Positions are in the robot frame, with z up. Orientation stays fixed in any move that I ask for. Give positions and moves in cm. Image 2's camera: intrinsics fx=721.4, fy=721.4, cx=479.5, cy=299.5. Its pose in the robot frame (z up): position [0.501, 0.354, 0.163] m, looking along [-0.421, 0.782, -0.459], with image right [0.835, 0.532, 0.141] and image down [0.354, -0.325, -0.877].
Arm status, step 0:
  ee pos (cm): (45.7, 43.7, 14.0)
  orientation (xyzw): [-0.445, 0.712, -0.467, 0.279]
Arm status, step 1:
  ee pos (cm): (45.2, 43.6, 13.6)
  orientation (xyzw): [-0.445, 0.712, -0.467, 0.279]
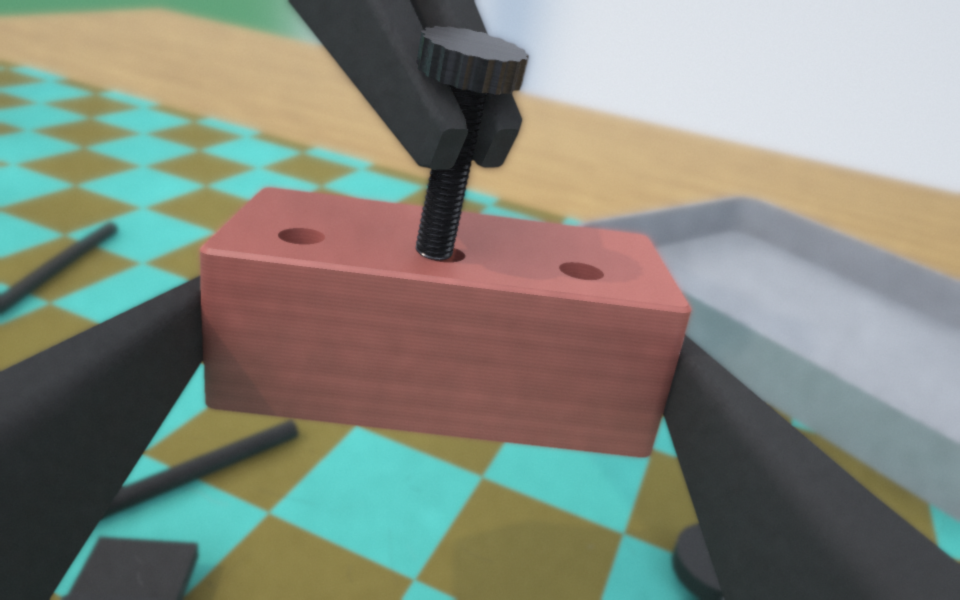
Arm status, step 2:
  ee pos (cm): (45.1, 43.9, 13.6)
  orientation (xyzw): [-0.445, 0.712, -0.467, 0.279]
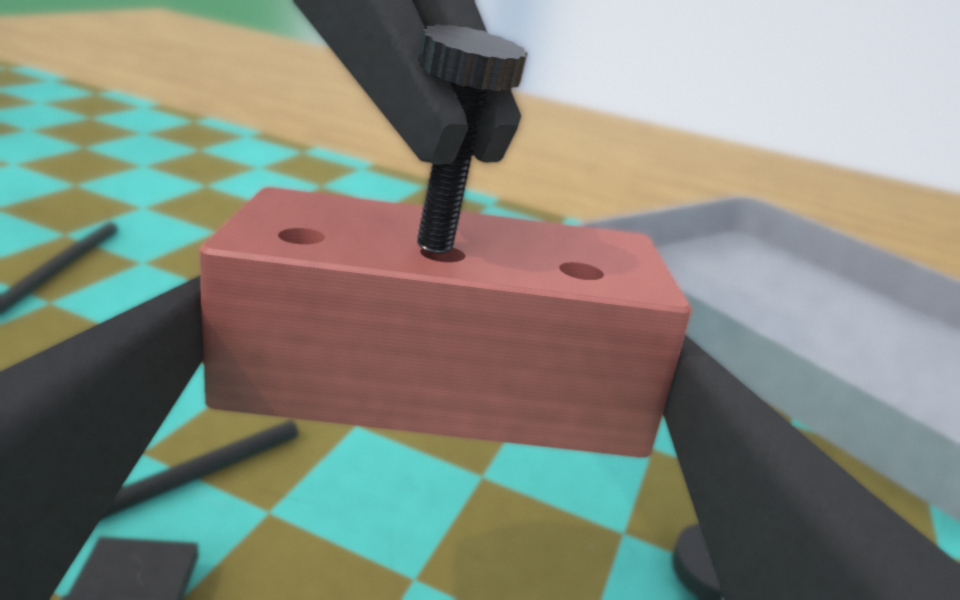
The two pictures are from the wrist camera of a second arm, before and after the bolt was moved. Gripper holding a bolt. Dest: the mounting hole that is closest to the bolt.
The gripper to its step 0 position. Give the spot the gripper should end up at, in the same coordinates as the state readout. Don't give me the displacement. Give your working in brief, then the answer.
Now at (45.1, 43.9, 13.6)
Move by (0.6, -0.2, 0.4)
x: 45.1 + 0.6 = 45.7
y: 43.9 - 0.2 = 43.7
z: 13.6 + 0.4 = 14.0
=> (45.7, 43.7, 14.0)

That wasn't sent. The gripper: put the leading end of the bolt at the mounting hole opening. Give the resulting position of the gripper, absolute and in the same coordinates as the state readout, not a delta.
(45.3, 43.8, 13.6)
